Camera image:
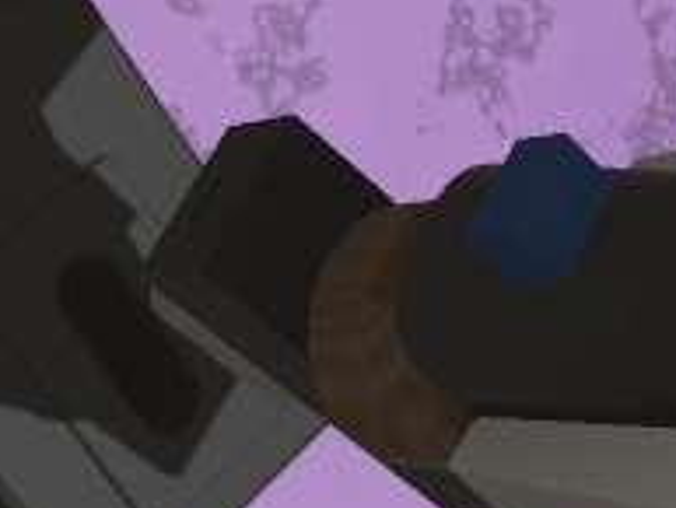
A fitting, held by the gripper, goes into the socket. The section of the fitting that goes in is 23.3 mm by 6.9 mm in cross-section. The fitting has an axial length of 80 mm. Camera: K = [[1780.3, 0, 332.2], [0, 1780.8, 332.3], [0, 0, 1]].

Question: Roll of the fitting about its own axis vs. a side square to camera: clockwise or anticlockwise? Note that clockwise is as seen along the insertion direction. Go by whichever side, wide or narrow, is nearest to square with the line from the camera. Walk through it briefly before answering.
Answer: Across its tip, its midline runs from (213, 357) to (242, 309)
Square to the camera, that would run from (227, 362) to (228, 304)
So it's rolled about 34° clockwise
=> Clockwise
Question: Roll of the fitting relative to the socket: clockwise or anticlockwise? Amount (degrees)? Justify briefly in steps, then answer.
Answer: Across its tip, its midline runs from (213, 357) to (242, 309)
Matched to the socket, that would run from (208, 351) to (247, 315)
So it's rolled about 17° anticlockwise
=> Anticlockwise, 17°
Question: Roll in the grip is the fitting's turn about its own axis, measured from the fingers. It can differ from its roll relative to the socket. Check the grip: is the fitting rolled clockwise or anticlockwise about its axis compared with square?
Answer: Anticlockwise
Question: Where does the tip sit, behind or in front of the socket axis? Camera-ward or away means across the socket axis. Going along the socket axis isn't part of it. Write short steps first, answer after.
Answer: Tip at (228, 333), socket at (134, 346)
Gap along the axis ≈ 21.1 mm
Pushed straight in, it lands at (143, 332)
Its miss has a component of 8.1 px away from the viewer
Scale that way ≈ 7.33 px/mm
Offset = 8.1 / 7.33 = 1.1 mm
=> Behind
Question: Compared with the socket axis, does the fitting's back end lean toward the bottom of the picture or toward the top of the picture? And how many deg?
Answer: 0°
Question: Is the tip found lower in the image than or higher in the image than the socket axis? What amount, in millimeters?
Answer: Higher, 1.7 mm
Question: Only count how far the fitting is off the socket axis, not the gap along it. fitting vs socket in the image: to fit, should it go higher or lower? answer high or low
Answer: low
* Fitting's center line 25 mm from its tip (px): (350, 334)
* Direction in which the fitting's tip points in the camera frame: [-0.54, 0.00, 0.84]
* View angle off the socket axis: 27°
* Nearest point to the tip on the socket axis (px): (219, 348)
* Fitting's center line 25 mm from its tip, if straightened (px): (350, 334)
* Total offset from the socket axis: 2.0 mm
